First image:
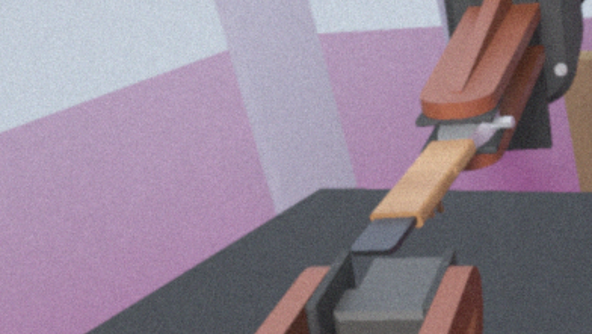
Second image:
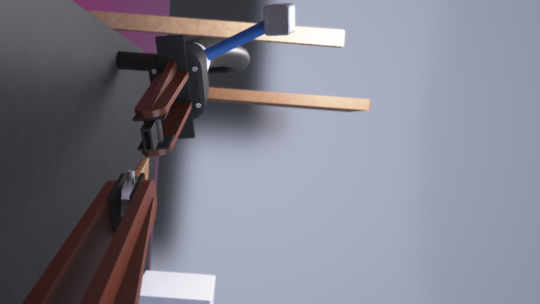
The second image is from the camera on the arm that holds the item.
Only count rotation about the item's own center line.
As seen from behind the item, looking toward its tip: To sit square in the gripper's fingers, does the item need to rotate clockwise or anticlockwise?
anticlockwise
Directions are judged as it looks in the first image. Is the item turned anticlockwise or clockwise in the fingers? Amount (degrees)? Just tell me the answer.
6 deg anticlockwise
